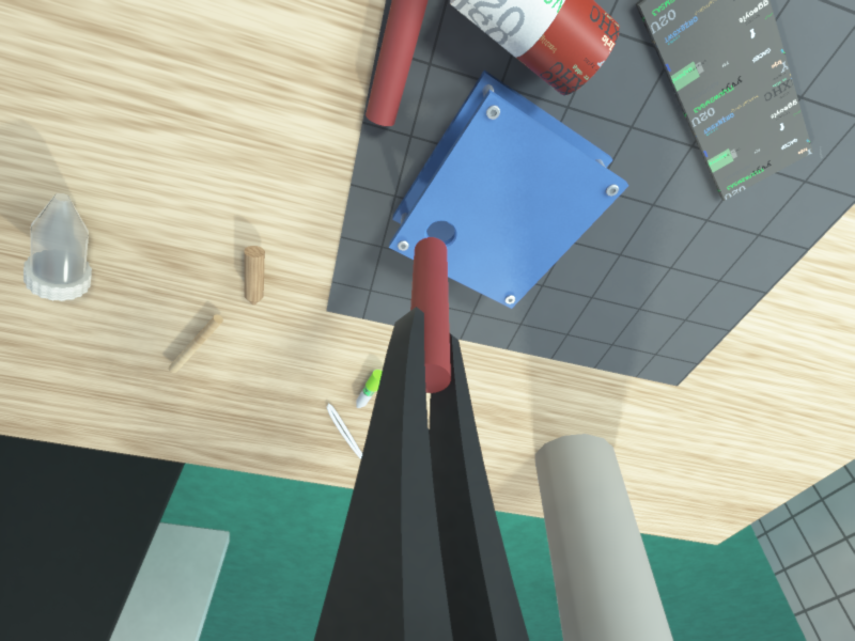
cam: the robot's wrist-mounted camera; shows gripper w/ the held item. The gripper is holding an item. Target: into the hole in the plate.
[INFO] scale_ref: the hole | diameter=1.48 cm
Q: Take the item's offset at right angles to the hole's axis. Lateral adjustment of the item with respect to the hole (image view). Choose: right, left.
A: Right
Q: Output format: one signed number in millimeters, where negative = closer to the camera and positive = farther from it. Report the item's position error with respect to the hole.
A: -15.6
